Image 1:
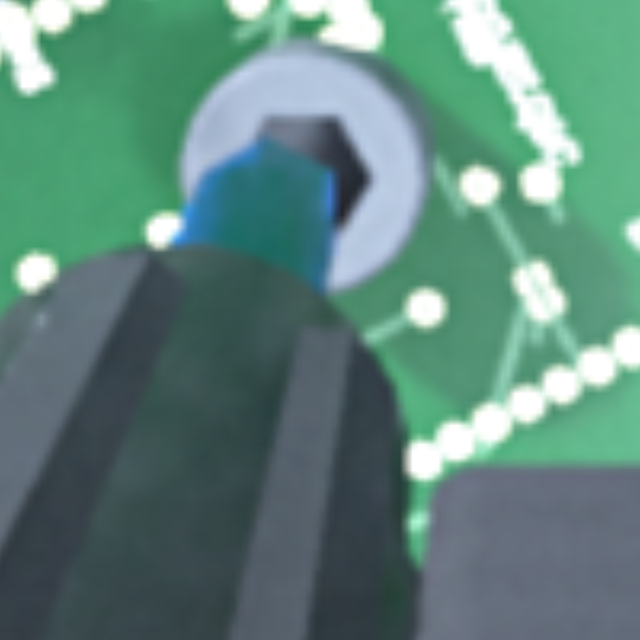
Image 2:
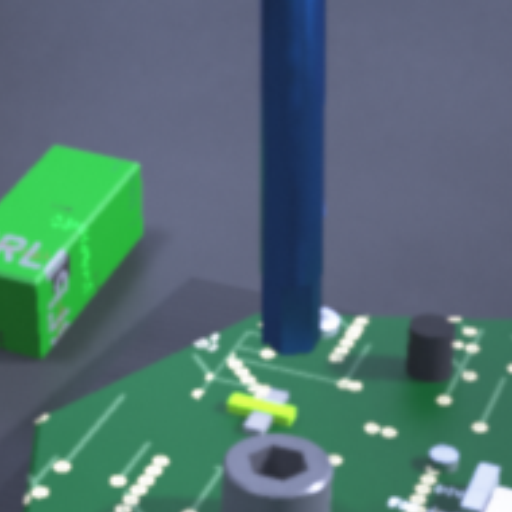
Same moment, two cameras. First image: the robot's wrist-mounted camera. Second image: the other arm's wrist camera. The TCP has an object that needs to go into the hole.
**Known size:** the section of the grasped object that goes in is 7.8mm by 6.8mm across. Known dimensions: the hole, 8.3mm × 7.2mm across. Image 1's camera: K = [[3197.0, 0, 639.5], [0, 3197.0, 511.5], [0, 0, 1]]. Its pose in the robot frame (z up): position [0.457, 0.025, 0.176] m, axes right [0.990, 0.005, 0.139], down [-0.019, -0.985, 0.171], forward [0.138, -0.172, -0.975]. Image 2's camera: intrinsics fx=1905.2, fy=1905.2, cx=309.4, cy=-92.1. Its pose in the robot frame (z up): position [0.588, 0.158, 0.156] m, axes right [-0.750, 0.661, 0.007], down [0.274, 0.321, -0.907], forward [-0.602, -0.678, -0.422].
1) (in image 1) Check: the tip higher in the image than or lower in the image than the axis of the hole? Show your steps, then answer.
Tip at (268, 206), hole at (303, 177)
Gap along the axis ≈ 17.6 mm
Pushed straight in, it lands at (302, 159)
Its miss has a component of 18.0 px up in the image
Scale that way ≈ 17.14 px/mm
Offset = 18.0 / 17.14 = 1.1 mm
=> higher
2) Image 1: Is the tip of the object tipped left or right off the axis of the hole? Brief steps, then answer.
Tip at (268, 206)
50 mm back along its center line: (192, 433)
If it were straight, that would be at (120, 412)
The difference has a component of 70.9 px right
At about 26.59 px/mm, that's 70.9 / 26.59 = 2.7 mm
Its tail end leans asin(2.7 / 50) = 3° that way, so its tip points left
=> left
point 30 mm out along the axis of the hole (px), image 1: (241, 267)
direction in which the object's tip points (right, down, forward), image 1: [-0.05, -0.26, 0.96]
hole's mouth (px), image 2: (278, 462)
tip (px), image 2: (291, 342)
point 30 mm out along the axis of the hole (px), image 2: (291, 250)
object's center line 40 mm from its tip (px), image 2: (293, 45)
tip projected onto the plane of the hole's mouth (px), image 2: (283, 466)
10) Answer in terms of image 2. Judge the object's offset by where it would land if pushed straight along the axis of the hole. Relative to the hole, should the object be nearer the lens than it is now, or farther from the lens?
Farther
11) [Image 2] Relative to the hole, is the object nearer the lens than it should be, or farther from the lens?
Nearer
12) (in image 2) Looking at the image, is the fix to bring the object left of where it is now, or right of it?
The fix is to bring it left.
